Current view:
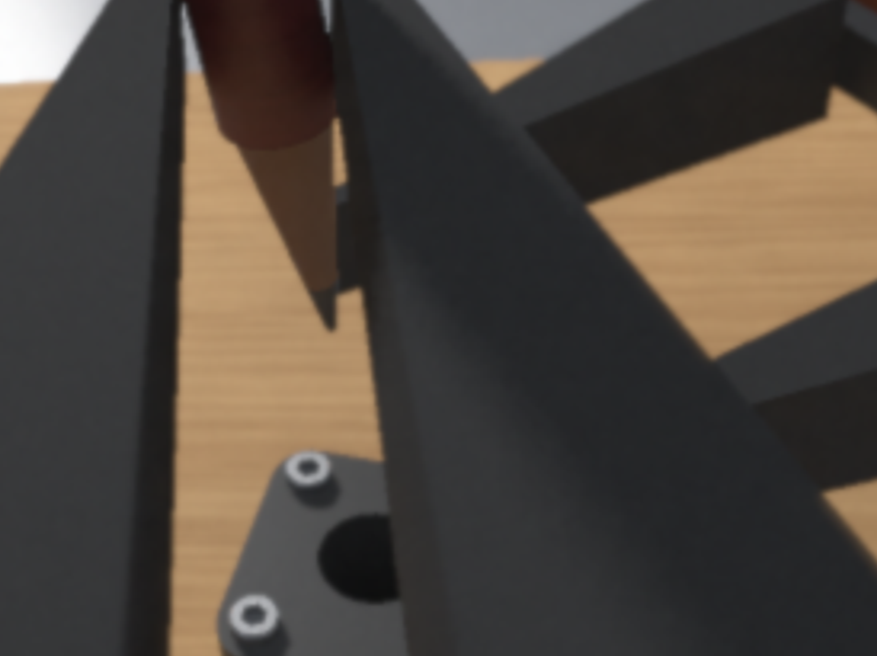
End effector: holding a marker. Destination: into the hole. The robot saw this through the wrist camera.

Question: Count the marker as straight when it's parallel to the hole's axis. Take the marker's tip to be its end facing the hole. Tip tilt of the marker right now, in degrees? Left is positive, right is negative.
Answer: -7°
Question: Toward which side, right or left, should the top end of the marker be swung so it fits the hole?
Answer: right
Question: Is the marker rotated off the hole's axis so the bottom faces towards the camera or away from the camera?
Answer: Away
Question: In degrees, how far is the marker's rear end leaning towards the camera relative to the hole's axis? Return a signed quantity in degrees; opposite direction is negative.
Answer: 3
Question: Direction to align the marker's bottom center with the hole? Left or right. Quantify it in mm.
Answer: 3 mm right
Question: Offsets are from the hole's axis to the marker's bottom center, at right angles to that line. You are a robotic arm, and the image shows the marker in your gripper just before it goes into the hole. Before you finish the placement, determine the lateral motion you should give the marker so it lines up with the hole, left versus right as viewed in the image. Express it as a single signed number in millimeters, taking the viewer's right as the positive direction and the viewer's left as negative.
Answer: +3 mm
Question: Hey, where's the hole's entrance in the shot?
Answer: (374, 557)
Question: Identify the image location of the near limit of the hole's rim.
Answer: (377, 604)
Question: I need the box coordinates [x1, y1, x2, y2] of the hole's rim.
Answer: [317, 513, 432, 604]
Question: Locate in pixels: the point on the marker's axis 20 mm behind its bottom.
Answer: (301, 202)
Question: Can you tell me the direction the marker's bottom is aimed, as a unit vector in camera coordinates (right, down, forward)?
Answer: [0.22, 0.78, 0.58]
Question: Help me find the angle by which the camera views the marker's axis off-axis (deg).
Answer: 46
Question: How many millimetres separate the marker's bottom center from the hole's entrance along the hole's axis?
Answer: 42 mm
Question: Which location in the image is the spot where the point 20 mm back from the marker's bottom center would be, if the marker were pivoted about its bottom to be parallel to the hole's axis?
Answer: (321, 193)
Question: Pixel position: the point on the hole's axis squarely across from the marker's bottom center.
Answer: (360, 325)
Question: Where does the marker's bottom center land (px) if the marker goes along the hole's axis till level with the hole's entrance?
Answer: (348, 558)
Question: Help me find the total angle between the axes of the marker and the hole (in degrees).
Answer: 7
